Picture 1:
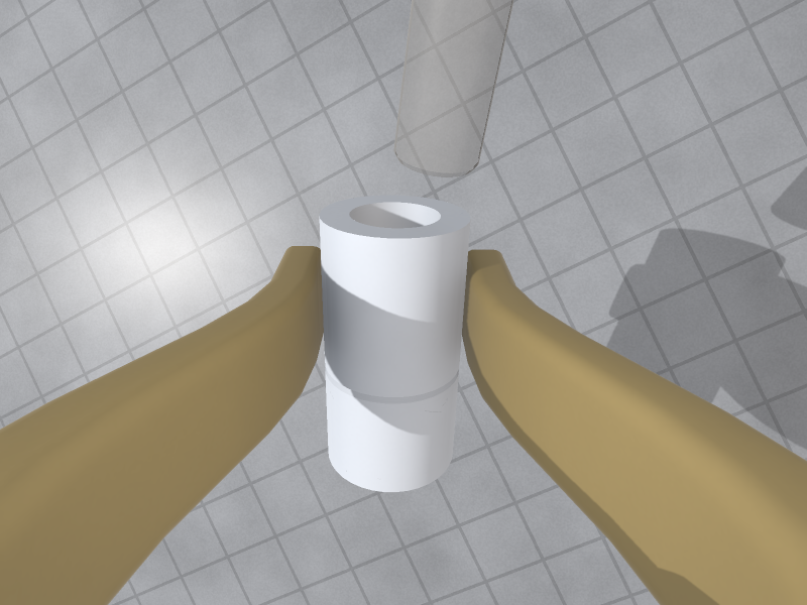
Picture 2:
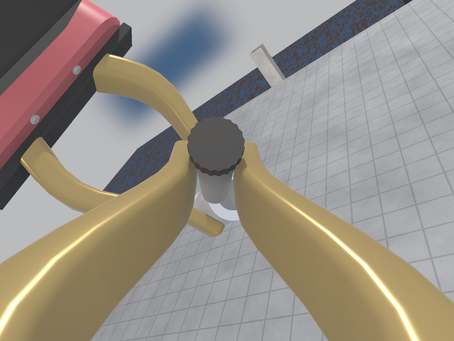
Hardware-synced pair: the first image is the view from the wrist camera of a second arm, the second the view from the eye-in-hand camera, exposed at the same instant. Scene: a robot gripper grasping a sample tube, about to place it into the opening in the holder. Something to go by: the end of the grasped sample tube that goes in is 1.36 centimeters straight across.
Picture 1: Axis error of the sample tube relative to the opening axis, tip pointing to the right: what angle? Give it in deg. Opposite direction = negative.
-6
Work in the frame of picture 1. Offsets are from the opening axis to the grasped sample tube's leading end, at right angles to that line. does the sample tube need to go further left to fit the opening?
yes
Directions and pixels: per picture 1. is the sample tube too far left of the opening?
no
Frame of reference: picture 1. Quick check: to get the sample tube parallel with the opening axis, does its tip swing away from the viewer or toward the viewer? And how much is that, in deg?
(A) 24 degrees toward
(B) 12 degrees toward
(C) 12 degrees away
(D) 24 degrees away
B
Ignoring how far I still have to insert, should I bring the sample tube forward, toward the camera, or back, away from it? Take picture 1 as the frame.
I should bring it back.
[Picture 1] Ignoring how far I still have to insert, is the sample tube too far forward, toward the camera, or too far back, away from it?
It's too far forward.
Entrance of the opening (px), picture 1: (395, 214)
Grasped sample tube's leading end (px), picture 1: (435, 160)
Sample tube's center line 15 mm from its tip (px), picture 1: (452, 61)
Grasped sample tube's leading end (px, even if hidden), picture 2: (214, 190)
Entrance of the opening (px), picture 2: (232, 194)
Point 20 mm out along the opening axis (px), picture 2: (243, 187)
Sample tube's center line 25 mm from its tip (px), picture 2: (215, 178)
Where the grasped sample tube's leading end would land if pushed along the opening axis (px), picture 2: (209, 194)
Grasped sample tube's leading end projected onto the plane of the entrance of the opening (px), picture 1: (432, 233)
